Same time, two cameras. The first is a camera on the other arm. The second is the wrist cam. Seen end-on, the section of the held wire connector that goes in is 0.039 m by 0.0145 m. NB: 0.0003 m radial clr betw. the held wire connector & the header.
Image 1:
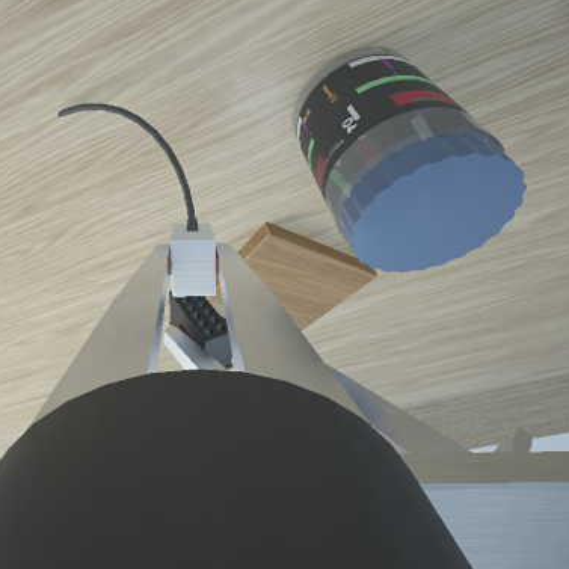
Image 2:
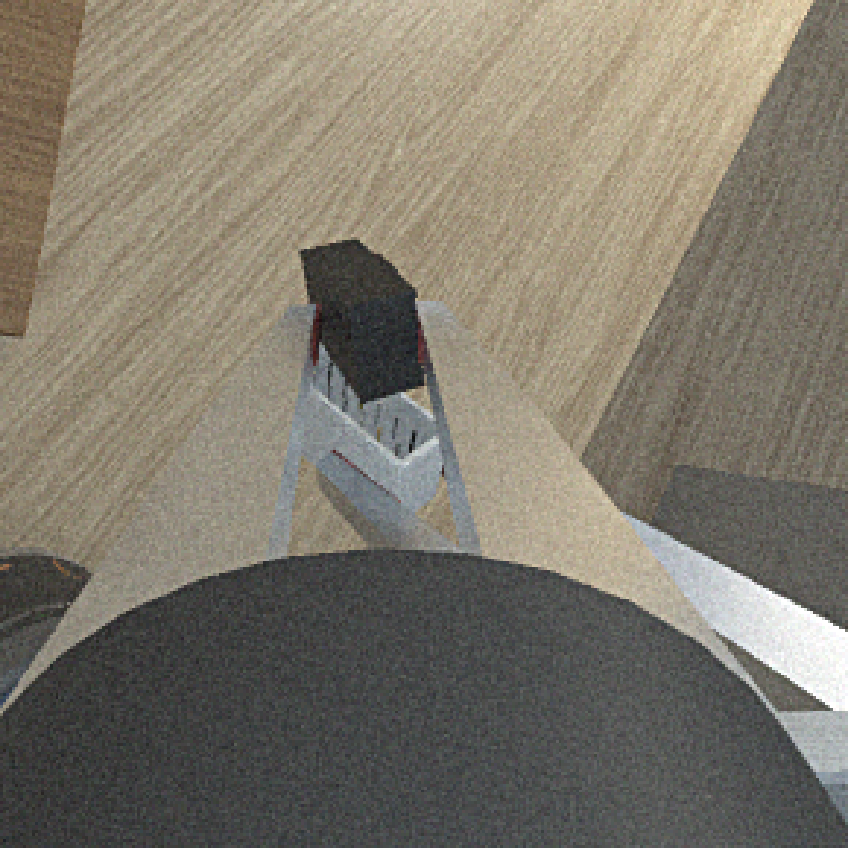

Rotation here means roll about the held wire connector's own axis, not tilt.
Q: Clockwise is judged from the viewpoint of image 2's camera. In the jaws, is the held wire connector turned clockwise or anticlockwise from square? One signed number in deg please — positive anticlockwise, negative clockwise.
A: 18

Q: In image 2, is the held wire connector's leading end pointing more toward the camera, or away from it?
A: Away

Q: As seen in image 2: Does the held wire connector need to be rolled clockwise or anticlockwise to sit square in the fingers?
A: Clockwise
